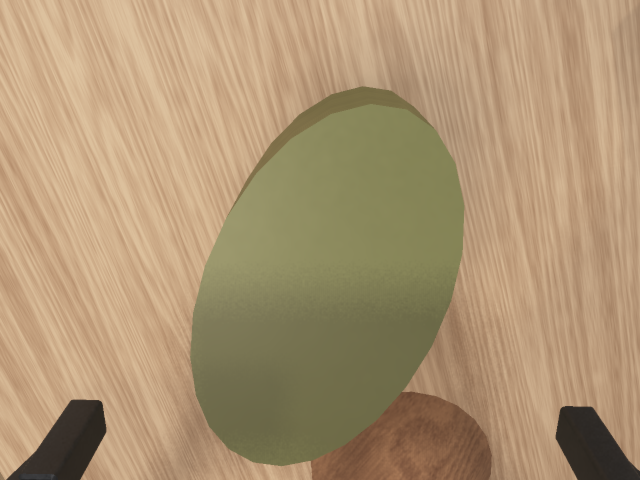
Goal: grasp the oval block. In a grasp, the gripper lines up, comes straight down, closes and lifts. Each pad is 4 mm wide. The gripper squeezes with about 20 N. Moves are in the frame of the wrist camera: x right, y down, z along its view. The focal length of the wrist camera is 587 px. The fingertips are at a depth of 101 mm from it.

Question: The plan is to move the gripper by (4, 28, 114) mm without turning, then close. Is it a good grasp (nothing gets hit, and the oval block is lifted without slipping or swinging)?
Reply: No.
